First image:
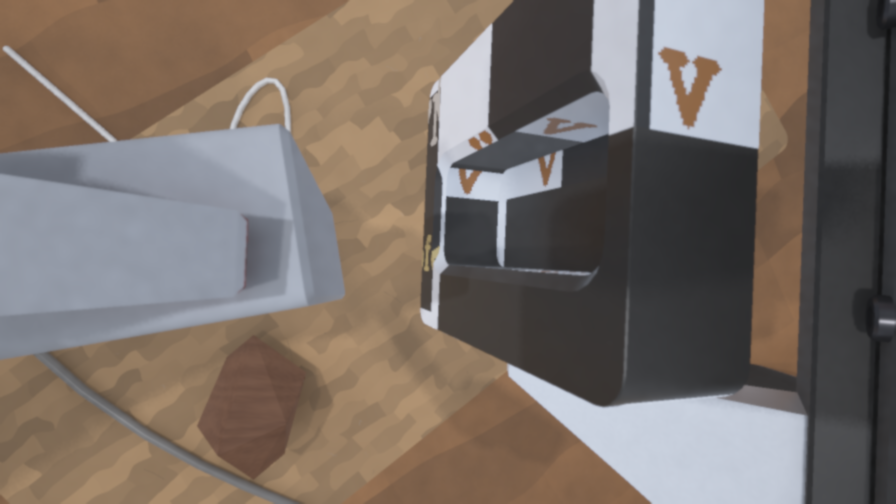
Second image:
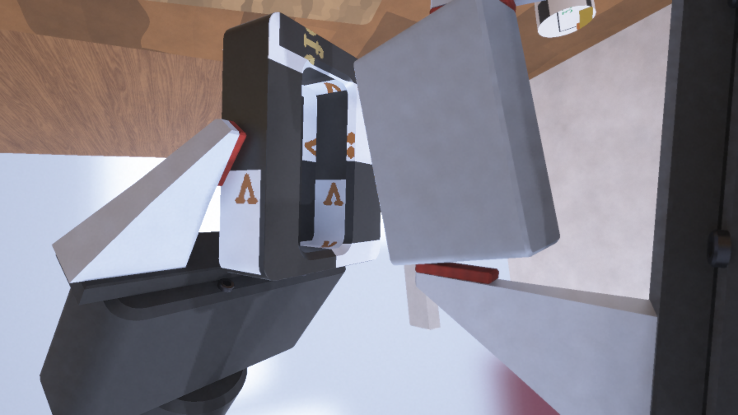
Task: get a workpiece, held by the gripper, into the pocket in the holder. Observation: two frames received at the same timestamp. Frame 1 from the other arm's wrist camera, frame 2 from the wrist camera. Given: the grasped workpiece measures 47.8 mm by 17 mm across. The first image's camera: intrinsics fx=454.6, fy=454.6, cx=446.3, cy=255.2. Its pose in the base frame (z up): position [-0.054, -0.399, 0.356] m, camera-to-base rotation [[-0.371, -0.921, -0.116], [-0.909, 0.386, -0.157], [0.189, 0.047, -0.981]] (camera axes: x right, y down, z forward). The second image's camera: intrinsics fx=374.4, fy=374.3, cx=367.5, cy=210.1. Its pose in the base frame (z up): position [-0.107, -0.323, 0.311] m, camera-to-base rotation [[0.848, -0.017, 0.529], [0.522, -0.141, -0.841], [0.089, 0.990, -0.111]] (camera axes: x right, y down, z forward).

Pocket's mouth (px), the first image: [489, 202]
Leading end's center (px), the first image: [326, 240]
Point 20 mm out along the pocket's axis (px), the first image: [368, 190]
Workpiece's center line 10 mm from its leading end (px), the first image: [252, 251]
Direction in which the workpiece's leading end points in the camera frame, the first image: [0.97, -0.16, 0.17]
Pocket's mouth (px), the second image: [330, 162]
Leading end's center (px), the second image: [393, 162]
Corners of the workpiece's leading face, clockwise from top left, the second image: [353, 64], [396, 74], [429, 250], [390, 263]
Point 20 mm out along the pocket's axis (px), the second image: [388, 160]
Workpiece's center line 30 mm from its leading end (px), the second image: [513, 124]
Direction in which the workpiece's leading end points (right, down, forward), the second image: [-0.70, 0.15, 0.69]
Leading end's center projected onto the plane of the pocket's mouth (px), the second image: [312, 165]
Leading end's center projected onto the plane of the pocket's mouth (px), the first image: [491, 249]

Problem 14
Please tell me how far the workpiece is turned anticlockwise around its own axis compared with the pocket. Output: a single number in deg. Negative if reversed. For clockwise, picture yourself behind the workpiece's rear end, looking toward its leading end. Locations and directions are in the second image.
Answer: +6

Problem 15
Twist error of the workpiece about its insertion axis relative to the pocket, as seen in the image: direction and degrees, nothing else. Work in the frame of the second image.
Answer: counterclockwise 6°

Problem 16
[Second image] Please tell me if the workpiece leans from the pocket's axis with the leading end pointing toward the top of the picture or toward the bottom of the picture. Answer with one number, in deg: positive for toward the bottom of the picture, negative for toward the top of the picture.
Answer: +12

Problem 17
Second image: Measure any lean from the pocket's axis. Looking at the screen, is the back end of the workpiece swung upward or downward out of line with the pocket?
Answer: upward

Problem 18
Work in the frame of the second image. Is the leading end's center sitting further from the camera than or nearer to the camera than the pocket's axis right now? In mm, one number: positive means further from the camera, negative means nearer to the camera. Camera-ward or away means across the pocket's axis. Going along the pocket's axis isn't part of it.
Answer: -8

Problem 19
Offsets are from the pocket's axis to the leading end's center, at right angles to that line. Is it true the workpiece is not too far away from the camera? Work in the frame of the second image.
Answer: Yes

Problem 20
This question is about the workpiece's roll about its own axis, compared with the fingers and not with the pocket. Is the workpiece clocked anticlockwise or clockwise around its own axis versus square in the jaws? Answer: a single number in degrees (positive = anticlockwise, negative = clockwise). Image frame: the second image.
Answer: +7

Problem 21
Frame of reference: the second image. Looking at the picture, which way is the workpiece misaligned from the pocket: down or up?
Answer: Down

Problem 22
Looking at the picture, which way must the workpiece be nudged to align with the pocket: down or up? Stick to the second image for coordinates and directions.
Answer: Up

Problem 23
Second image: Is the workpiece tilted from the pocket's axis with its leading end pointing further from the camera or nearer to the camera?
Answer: Further

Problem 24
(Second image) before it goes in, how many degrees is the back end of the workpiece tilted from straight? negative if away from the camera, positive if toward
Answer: +10°
